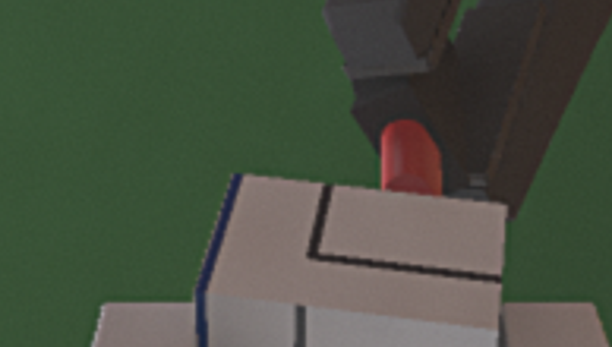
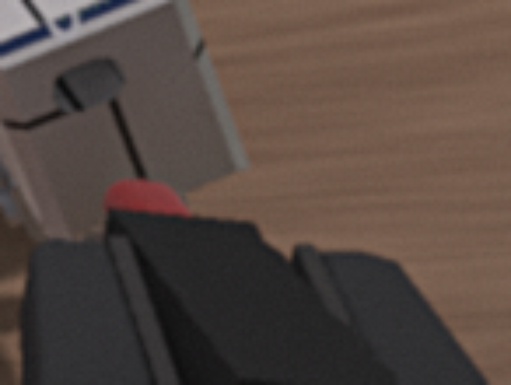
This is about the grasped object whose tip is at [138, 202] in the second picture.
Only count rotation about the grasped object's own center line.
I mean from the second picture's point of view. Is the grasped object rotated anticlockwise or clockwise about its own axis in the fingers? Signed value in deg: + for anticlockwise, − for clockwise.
-6
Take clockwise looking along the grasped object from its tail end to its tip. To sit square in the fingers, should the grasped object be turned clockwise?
No
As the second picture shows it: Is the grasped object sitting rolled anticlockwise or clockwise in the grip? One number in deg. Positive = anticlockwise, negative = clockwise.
-6
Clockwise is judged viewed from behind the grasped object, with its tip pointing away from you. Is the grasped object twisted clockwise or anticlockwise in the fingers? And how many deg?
6 deg clockwise
